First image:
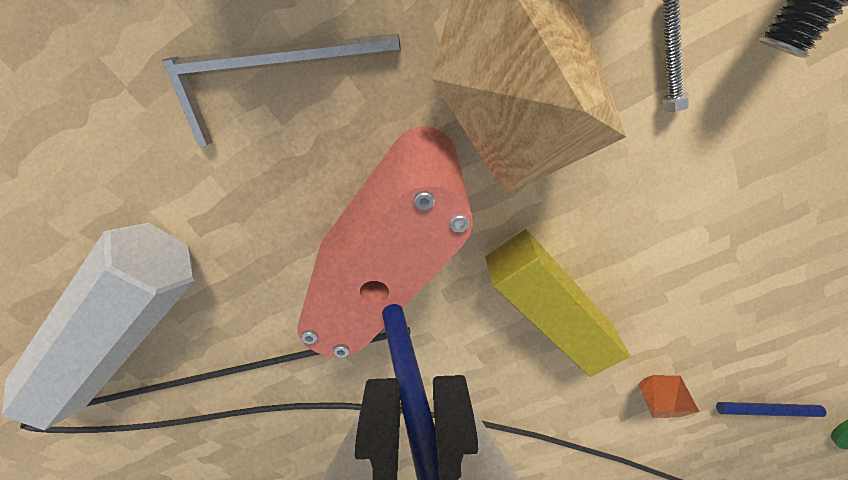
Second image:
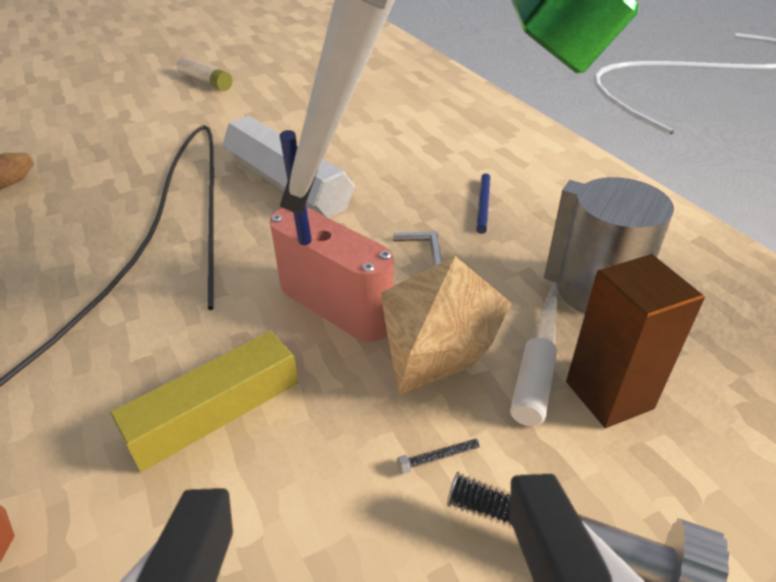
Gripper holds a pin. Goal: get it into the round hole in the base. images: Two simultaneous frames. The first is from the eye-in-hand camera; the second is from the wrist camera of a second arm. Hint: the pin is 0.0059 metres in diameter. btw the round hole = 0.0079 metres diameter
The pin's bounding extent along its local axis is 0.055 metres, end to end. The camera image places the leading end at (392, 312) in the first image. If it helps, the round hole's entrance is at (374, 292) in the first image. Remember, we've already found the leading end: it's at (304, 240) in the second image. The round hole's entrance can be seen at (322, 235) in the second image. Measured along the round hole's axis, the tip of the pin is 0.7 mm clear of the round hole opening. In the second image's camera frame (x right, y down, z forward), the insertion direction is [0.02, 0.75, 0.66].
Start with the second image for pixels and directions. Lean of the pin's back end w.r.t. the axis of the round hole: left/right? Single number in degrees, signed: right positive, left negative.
-1.4

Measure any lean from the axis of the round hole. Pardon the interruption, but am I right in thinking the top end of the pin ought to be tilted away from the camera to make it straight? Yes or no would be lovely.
Yes

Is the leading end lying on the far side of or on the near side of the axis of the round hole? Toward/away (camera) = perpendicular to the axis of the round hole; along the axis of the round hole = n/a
near side
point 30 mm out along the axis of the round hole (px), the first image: (366, 387)
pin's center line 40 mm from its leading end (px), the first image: (425, 448)
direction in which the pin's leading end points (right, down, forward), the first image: [-0.22, -0.54, 0.81]
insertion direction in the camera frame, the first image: [-0.04, -0.57, 0.82]
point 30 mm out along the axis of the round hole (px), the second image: (316, 174)
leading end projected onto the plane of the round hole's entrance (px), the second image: (305, 241)
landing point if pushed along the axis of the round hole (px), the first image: (392, 310)

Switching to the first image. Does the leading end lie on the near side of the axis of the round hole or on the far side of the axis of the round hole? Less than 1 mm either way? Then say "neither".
far side

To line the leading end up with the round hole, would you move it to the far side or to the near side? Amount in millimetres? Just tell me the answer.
near side, 6 mm

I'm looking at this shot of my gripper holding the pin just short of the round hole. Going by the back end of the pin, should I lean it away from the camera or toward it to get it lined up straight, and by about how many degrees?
Away from the camera, 2.1°

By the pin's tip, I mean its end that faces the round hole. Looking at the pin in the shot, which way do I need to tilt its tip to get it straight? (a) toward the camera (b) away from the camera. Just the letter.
a
